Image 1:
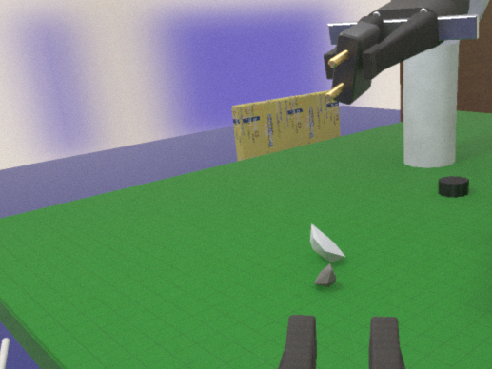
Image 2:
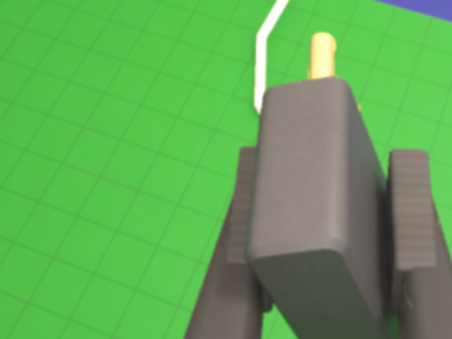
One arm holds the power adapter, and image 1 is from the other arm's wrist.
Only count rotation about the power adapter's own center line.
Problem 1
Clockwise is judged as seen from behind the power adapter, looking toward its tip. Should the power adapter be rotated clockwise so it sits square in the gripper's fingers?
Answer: yes

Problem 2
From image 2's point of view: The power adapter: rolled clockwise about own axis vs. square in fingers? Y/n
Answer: no

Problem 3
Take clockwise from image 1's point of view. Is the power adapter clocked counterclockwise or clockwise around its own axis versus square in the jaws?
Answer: clockwise

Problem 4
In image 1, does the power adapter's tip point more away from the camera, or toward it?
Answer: toward
